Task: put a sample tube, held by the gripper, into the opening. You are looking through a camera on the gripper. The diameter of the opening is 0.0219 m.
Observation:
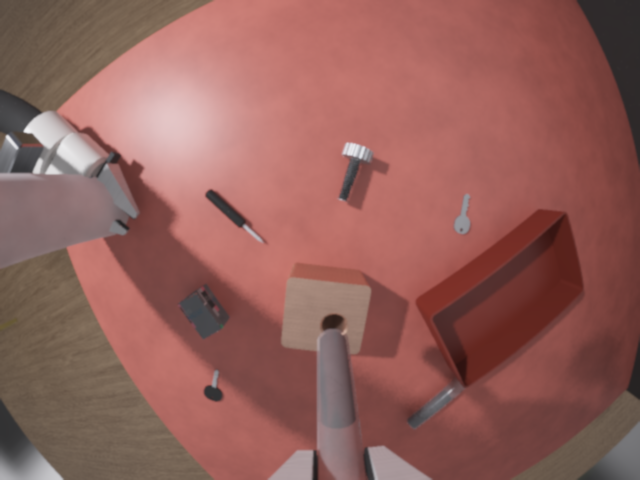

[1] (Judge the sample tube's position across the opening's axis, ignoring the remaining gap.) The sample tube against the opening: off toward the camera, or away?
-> toward the camera
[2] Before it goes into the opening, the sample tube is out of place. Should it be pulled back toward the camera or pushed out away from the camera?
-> Pushed out
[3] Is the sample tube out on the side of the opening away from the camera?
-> No
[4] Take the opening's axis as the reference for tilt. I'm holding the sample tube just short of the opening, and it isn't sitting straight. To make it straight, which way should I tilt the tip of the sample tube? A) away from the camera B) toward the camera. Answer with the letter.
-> A
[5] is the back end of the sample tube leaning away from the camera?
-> yes
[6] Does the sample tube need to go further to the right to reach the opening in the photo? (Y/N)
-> Y
